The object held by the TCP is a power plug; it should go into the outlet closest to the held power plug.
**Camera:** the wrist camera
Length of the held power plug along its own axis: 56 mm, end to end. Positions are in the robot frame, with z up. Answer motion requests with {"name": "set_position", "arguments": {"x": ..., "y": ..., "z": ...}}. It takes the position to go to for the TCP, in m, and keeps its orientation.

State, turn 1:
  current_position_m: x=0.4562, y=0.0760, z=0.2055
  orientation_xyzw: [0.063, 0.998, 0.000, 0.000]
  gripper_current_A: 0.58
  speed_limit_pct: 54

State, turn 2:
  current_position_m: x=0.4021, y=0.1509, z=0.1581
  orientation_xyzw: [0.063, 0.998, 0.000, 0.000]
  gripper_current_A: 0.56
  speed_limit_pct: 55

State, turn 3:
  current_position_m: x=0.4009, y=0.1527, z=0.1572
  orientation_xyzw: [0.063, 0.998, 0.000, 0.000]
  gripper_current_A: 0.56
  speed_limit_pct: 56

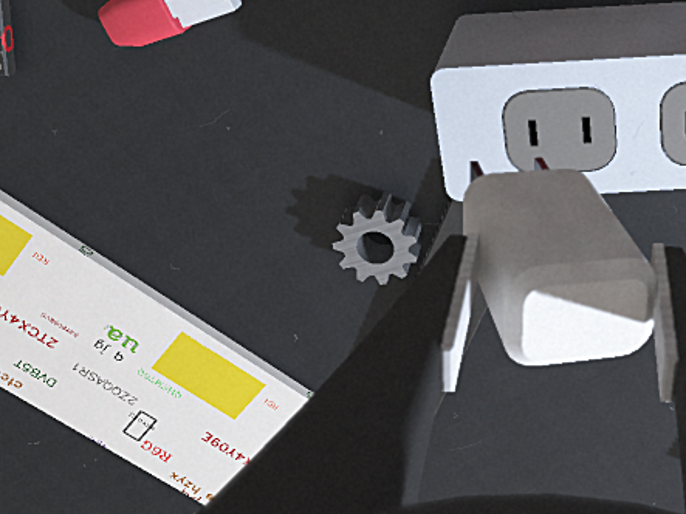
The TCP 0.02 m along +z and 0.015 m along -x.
{"name": "set_position", "arguments": {"x": 0.3859, "y": 0.1527, "z": 0.1772}}
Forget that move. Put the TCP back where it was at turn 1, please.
{"name": "set_position", "arguments": {"x": 0.4562, "y": 0.0760, "z": 0.2055}}
